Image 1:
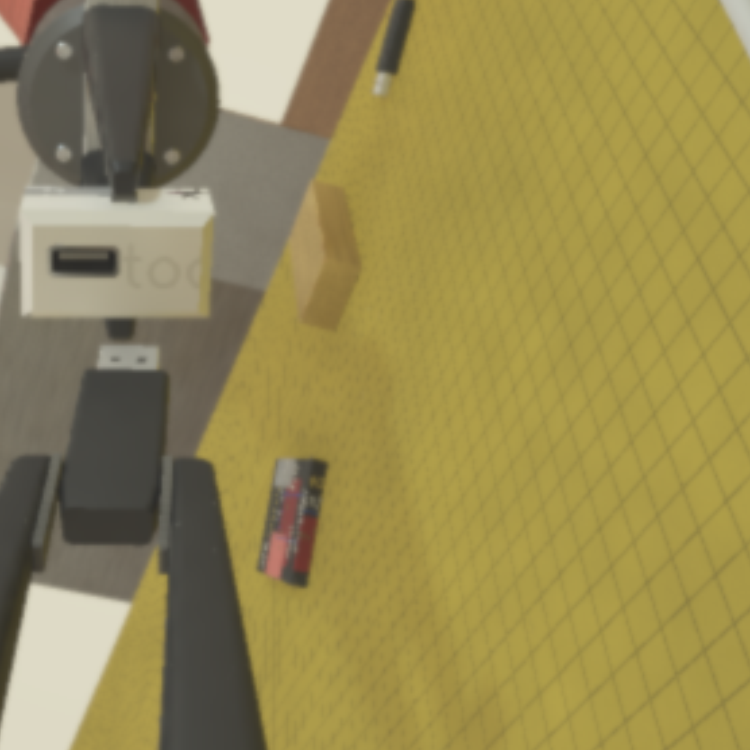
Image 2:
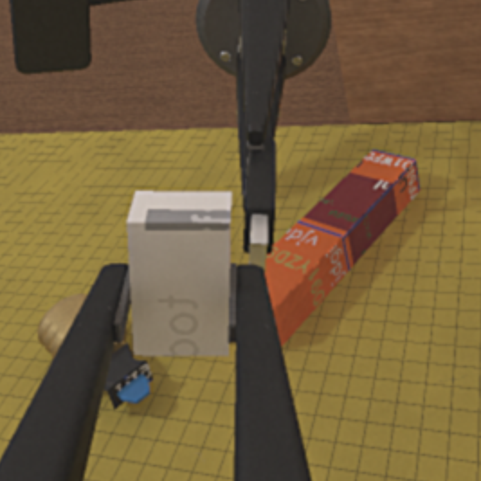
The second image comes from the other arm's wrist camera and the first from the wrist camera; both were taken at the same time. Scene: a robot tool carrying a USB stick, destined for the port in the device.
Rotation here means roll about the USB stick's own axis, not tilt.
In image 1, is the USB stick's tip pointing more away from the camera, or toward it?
Away
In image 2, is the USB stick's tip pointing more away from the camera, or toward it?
Toward
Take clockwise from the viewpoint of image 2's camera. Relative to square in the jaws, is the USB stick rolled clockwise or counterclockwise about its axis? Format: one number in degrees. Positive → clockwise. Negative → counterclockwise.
0
